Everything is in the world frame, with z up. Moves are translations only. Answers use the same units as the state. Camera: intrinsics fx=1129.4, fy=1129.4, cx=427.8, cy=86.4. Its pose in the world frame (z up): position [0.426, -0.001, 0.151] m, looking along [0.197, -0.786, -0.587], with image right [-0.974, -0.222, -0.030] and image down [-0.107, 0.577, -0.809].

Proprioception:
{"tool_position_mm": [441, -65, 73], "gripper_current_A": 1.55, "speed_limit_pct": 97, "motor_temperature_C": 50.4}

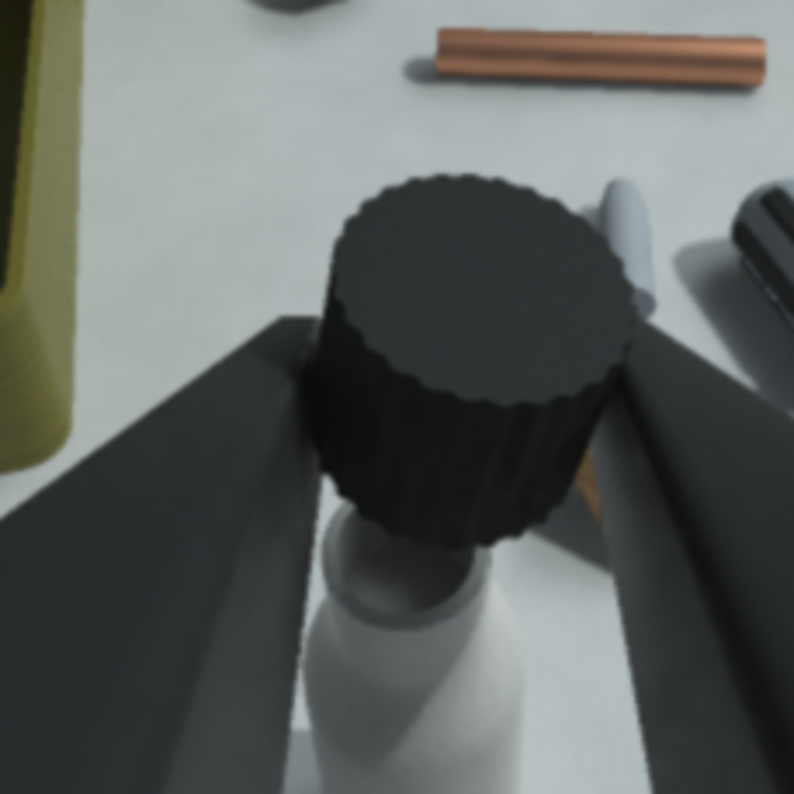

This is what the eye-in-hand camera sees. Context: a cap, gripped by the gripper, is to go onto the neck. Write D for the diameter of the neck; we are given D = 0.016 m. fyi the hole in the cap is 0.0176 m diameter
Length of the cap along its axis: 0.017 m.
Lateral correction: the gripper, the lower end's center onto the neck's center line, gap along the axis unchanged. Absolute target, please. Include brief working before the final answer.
Now at [441, -65, 73]
Move by [4, 0, 0]
x: 441 + 4 = 445
y: -65 + 0 = -65
z: 73 + 0 = 73
Answer: [445, -65, 73]
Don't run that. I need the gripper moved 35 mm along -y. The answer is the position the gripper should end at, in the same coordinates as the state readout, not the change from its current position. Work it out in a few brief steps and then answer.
Now at [441, -65, 73]
Move by [0, -35, 0]
x: 441 + 0 = 441
y: -65 - 35 = -100
z: 73 + 0 = 73
Answer: [441, -100, 73]
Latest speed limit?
97%
